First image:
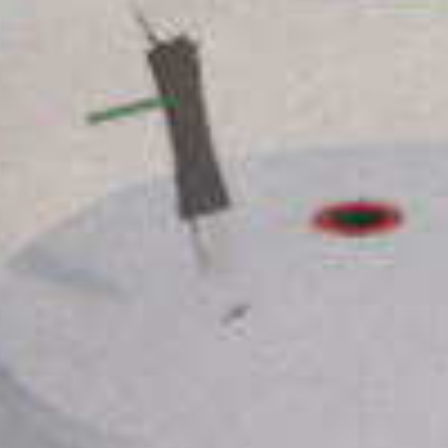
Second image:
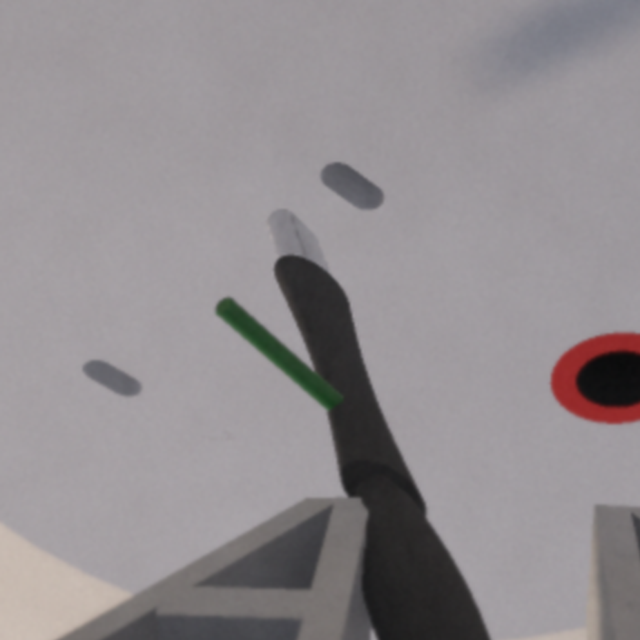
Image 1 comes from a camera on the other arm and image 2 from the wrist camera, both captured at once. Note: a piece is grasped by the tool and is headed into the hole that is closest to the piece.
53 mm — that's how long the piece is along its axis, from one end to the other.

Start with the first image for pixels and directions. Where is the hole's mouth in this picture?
(229, 314)

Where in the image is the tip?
(218, 273)

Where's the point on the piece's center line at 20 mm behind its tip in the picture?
(179, 82)

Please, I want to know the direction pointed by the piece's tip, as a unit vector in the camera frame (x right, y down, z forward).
[0.20, 0.97, 0.13]

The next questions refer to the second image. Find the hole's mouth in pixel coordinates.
(352, 186)

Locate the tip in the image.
(292, 231)

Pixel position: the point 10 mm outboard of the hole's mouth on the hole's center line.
(343, 286)

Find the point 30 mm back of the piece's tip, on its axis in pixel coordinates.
(416, 586)

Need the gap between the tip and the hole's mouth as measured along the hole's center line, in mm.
6 mm

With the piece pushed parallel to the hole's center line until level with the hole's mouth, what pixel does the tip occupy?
(300, 169)

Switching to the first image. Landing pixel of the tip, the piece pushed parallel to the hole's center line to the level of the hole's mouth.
(222, 329)

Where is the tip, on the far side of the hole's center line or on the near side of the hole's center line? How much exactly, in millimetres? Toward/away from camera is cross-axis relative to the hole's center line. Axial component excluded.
Near side, 4 mm

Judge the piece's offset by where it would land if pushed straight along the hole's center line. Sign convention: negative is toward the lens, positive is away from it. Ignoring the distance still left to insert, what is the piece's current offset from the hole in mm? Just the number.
-4

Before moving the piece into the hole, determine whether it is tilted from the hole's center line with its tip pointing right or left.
Right

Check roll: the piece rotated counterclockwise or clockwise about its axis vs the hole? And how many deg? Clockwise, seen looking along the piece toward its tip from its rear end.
Clockwise, 14°

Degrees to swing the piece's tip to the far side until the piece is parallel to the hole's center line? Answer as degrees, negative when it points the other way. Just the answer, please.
16

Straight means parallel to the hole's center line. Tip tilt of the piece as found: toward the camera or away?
As found, the tip is tilted 16° toward the camera.

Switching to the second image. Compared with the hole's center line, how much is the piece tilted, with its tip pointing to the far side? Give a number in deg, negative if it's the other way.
7

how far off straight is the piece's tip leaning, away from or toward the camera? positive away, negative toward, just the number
+7°

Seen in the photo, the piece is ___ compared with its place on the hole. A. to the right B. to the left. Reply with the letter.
B

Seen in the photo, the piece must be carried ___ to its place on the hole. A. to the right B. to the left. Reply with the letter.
A

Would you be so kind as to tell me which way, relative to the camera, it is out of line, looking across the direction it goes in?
Toward the camera
